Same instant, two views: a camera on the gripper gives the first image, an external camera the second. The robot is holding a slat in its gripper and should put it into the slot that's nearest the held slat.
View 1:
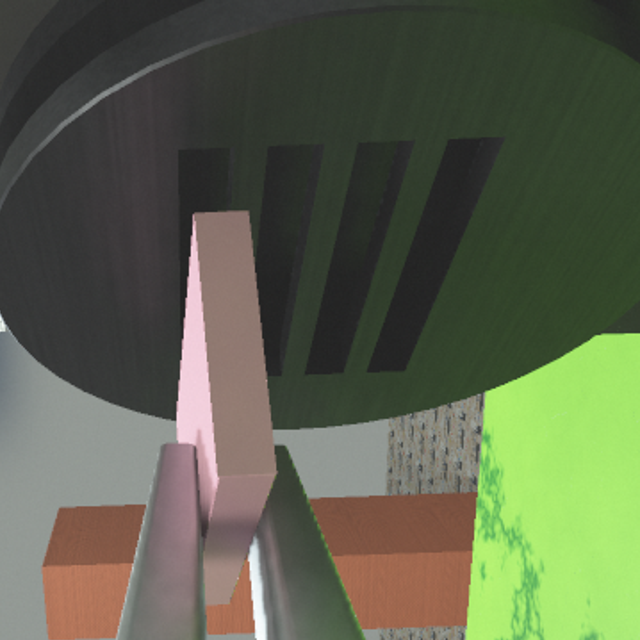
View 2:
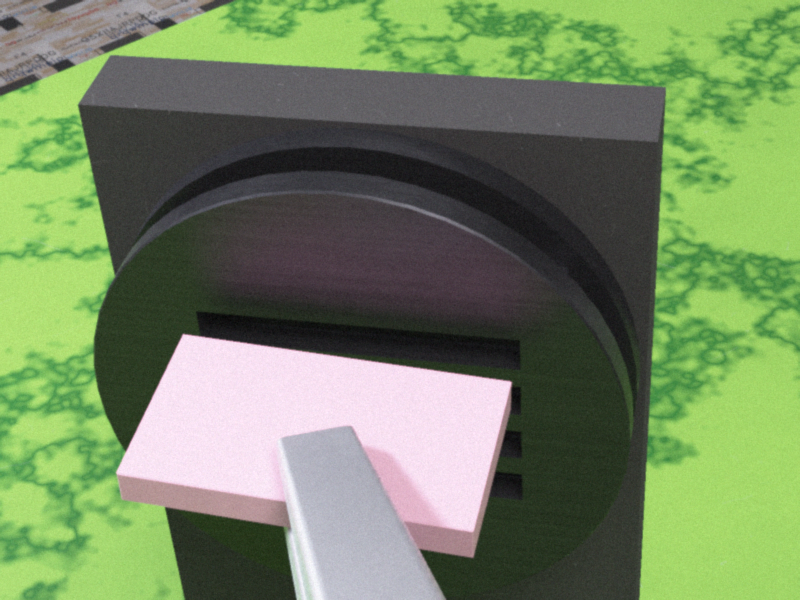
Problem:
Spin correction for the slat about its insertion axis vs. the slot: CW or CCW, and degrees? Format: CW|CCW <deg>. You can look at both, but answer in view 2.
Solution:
CCW 3
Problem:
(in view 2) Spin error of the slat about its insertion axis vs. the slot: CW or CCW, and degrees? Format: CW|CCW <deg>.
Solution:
CW 3
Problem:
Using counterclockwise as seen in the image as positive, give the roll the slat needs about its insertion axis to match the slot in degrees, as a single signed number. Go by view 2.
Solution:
3
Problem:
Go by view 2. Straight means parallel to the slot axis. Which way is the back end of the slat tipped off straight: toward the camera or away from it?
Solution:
The back end is tipped away from the camera.
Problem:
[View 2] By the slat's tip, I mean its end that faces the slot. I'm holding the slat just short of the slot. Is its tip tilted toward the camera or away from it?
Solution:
Toward the camera.
